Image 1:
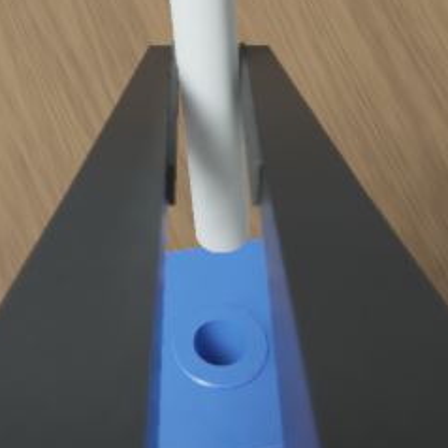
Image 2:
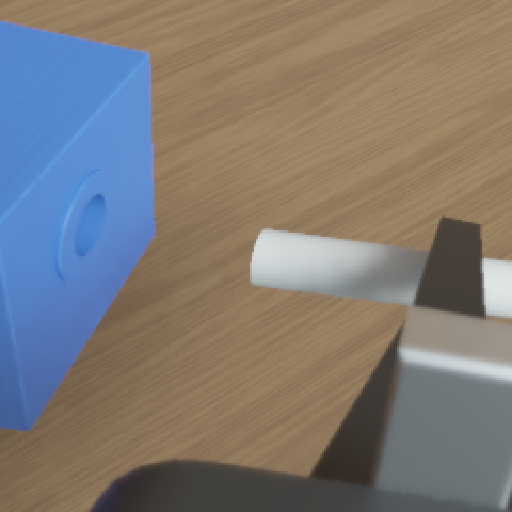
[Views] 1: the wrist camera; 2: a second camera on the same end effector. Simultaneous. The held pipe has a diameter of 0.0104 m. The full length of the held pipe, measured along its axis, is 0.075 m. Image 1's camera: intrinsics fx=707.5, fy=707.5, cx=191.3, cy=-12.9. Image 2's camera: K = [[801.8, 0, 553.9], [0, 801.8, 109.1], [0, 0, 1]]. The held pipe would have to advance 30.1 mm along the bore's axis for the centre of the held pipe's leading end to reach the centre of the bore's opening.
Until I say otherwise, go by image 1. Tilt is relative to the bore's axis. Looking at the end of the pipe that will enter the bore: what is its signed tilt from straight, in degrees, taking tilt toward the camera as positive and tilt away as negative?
-2°
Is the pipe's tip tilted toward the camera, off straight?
No.
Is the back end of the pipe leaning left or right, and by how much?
Left, 5°
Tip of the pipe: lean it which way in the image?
Left
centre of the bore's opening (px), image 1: (220, 342)
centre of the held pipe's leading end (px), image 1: (222, 231)
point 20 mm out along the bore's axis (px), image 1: (222, 270)
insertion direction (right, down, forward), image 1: [0.00, 0.91, 0.41]
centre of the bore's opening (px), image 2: (90, 225)
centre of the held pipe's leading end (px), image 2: (259, 257)
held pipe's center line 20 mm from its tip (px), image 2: (368, 271)
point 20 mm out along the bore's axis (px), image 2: (203, 246)
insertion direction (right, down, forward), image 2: [-0.97, -0.21, -0.12]
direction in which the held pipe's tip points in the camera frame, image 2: [-0.99, -0.14, -0.07]
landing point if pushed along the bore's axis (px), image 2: (90, 225)
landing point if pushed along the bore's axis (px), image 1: (220, 342)
